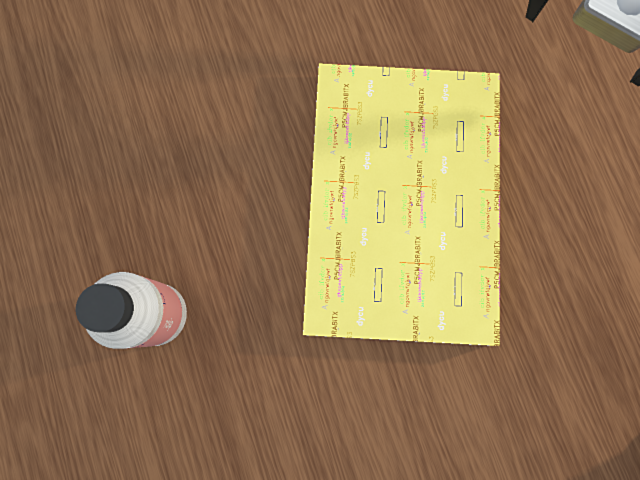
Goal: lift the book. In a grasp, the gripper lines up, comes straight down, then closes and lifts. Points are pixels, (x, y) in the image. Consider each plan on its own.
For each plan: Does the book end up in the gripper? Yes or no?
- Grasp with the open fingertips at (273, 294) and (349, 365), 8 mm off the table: No
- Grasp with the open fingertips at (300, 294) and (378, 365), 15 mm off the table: No
